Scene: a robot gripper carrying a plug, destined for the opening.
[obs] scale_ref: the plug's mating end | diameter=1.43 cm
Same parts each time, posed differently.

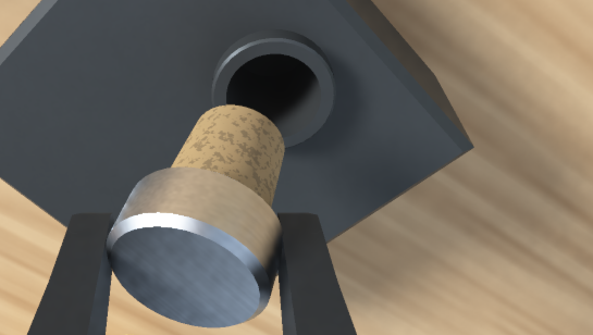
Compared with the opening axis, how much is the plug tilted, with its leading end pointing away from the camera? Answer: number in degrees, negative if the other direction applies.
-10
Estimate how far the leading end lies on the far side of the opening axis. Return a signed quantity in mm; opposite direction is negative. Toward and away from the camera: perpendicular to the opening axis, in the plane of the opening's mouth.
+1
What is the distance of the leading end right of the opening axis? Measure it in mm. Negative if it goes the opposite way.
-5
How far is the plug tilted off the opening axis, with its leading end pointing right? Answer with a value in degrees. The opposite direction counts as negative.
+14
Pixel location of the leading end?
(238, 142)
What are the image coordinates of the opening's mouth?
(273, 98)

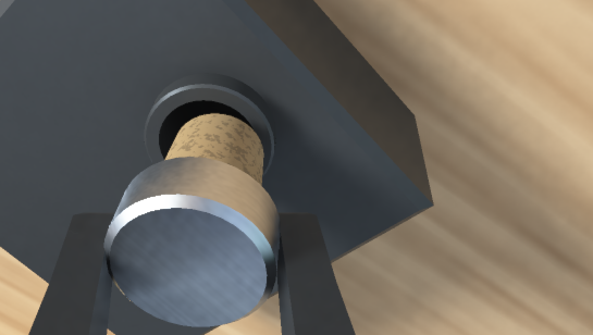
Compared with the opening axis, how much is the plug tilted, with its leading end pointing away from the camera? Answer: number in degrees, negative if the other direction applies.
0
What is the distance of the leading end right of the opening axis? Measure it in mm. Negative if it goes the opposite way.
+2
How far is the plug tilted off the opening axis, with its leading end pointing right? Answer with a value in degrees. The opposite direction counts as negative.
0
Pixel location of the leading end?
(218, 153)
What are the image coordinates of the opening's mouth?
(207, 145)

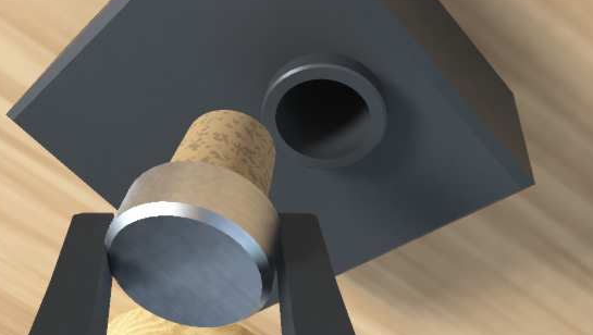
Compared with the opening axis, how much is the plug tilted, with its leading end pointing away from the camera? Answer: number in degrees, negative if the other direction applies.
0
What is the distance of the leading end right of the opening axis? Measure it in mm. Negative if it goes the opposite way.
-12
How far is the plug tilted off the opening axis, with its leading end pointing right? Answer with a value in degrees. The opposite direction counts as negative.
0
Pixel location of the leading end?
(230, 149)
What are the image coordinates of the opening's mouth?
(322, 120)
